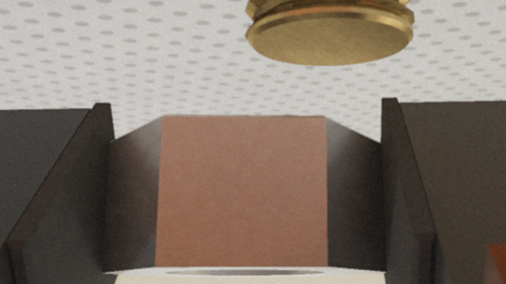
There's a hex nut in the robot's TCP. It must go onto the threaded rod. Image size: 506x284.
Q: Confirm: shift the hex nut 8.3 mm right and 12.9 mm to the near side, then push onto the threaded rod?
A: Yes. It's already straight, so go ahead.
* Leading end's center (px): (247, 142)
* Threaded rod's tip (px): (330, 44)
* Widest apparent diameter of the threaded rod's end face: 156 px
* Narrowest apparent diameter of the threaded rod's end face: 48 px
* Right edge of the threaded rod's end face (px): (408, 43)
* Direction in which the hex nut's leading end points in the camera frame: [-0.01, -0.97, 0.26]
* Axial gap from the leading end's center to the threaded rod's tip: 6.7 mm
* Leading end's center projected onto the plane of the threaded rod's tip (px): (248, 81)
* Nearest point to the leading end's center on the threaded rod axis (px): (332, 115)
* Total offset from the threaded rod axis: 15.4 mm
